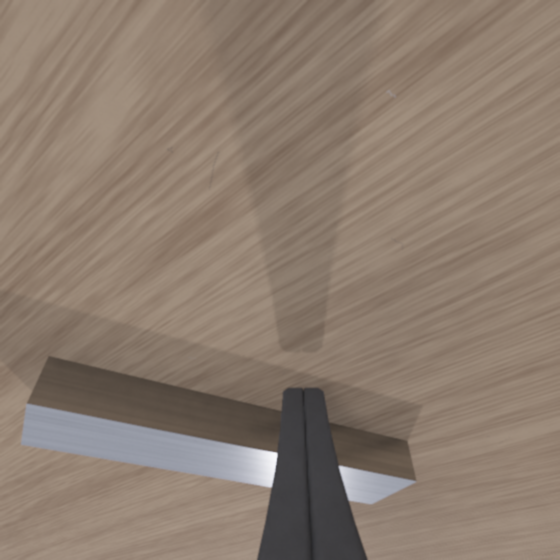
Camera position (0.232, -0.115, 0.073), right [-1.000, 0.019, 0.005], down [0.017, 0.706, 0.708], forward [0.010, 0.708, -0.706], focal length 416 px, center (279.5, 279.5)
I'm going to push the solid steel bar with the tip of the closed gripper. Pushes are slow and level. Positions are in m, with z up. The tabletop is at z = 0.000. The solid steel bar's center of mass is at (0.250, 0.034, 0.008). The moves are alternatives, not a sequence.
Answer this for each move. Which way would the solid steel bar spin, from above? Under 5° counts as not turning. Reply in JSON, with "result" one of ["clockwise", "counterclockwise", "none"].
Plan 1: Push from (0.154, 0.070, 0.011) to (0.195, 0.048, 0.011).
{"result": "none"}
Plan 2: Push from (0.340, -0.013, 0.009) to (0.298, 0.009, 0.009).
{"result": "none"}
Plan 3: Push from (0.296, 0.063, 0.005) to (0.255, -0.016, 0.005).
{"result": "clockwise"}
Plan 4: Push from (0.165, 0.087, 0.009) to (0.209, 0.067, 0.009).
{"result": "none"}
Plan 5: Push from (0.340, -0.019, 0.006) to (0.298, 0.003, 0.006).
{"result": "none"}
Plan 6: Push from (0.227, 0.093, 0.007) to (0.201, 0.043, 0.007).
{"result": "counterclockwise"}
